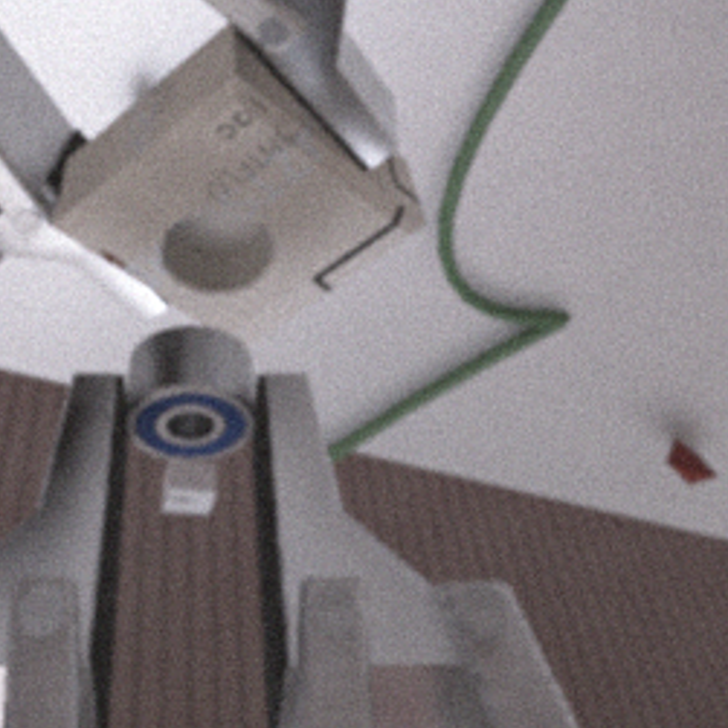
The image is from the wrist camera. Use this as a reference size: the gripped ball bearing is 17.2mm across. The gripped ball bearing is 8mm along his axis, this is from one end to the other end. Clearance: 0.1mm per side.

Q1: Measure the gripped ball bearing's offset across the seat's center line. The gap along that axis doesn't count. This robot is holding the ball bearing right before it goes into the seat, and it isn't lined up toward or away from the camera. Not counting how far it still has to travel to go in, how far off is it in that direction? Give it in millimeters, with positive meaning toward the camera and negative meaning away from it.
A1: -2.1 mm
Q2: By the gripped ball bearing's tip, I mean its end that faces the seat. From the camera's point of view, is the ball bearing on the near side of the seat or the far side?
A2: The far side.
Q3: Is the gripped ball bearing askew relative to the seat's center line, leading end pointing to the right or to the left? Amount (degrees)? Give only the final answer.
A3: 0°
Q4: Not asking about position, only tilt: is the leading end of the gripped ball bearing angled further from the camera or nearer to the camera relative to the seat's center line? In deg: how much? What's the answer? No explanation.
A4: Nearer, 3°
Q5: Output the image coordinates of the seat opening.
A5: (217, 254)
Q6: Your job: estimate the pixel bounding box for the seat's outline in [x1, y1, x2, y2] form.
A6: [162, 213, 273, 292]
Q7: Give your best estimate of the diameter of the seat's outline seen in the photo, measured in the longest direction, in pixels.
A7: 111 px
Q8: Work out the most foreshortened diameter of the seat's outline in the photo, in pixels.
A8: 79 px
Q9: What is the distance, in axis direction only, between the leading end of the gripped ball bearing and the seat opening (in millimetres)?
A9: 16.8 mm
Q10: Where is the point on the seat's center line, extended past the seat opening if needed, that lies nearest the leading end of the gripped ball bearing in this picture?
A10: (220, 354)
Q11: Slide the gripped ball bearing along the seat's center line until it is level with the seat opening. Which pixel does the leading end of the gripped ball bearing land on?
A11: (191, 263)
